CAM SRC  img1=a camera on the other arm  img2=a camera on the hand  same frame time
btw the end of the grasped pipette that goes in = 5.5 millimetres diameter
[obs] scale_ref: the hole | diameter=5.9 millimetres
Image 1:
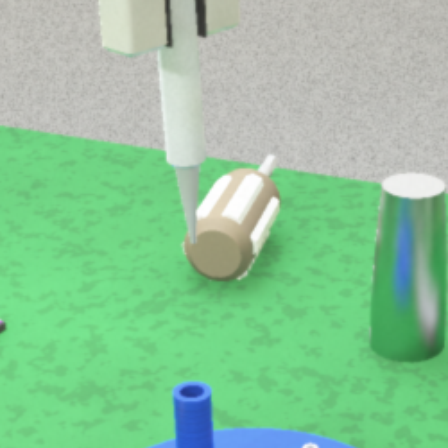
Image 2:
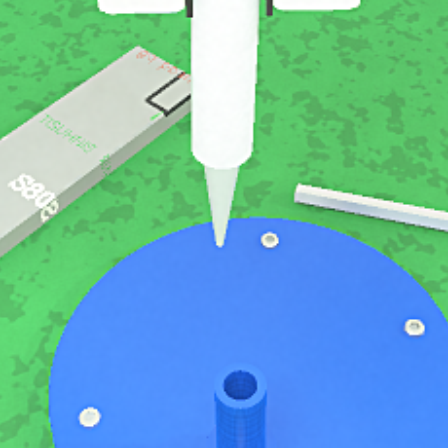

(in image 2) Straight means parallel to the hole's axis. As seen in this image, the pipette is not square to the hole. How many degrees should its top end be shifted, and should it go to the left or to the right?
2 degrees, to the left
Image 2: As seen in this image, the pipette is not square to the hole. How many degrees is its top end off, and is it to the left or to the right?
2 degrees, to the right
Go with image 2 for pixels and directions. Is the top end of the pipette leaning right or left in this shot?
Right.
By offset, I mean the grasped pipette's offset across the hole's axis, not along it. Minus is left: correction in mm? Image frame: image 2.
2.8 mm
